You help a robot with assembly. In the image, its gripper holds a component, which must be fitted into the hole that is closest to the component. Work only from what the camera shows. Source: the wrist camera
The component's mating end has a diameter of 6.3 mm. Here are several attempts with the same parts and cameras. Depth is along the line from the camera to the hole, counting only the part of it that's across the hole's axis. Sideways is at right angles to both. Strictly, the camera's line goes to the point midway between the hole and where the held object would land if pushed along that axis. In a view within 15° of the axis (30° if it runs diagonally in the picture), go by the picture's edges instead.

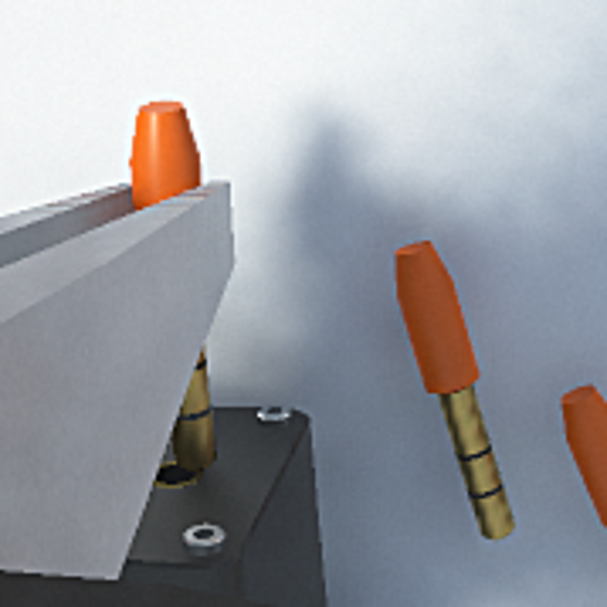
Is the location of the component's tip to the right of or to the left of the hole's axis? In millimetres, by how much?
right, 3.3 mm
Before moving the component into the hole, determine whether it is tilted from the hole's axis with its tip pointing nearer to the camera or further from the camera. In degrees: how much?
further, 5.3°
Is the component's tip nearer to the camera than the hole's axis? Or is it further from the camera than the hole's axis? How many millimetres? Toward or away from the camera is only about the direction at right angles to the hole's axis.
further, 0.5 mm
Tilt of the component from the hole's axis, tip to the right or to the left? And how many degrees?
right, 0.4°
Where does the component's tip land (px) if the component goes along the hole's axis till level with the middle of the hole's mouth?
x=197, y=470

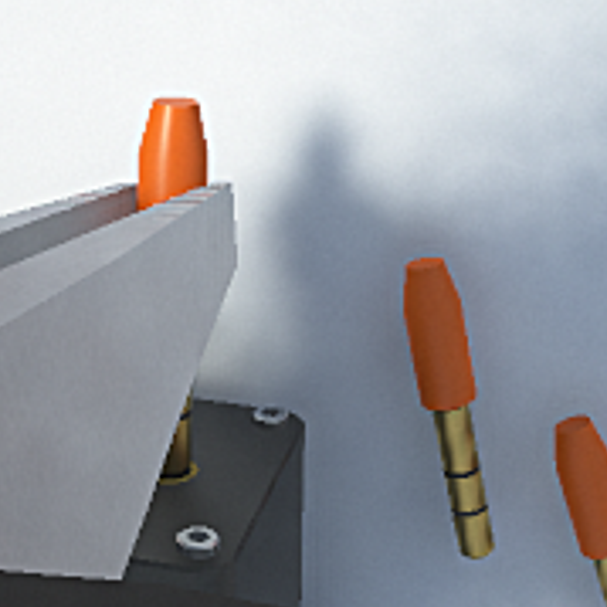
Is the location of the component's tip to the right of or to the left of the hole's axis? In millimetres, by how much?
right, 0.2 mm
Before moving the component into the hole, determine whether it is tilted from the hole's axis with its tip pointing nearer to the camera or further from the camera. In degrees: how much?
further, 0.3°
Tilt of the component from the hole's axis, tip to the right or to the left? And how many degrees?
left, 0.1°
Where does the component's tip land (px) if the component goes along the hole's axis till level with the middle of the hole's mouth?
x=169, y=469
